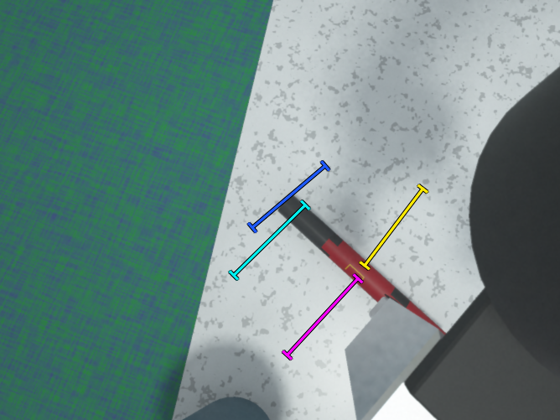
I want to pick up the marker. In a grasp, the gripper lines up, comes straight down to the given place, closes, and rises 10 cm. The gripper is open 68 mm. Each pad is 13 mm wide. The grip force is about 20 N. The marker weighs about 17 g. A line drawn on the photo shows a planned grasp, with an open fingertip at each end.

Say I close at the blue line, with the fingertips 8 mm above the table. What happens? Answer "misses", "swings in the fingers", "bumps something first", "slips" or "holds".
holds
